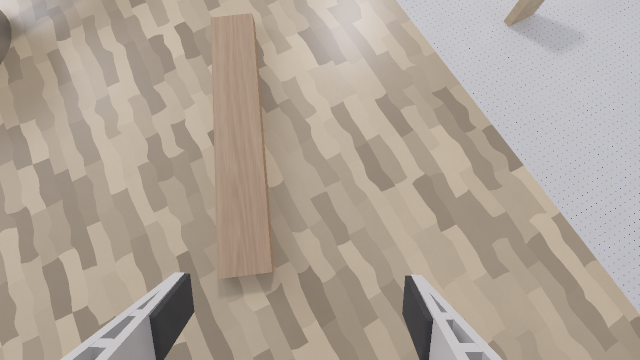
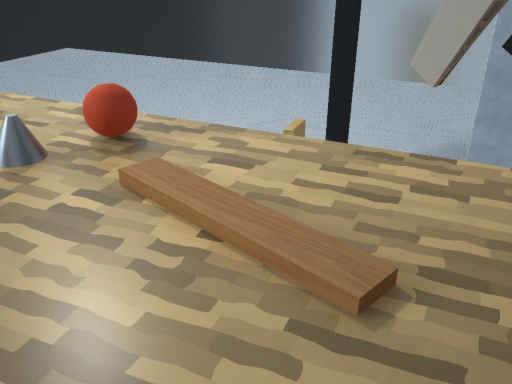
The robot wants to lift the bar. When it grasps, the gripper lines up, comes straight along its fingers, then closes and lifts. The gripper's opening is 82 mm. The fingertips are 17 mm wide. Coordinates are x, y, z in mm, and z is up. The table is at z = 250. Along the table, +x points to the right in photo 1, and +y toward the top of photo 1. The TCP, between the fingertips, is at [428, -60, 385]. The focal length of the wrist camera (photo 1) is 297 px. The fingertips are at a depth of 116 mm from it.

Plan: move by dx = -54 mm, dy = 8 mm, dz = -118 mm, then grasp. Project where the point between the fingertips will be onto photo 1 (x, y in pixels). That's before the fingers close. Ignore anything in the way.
[241, 269]

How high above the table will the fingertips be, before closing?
17 mm

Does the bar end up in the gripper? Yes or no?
No

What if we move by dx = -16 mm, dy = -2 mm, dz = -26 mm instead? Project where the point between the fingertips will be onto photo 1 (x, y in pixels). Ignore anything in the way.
[268, 293]

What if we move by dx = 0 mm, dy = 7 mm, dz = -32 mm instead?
[302, 273]

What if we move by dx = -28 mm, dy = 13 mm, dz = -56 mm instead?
[258, 261]

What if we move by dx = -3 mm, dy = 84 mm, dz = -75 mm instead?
[305, 157]

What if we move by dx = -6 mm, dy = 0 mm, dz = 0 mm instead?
[282, 293]

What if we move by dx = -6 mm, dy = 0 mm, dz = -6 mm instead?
[284, 292]

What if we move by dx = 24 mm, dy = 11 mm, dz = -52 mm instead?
[348, 264]
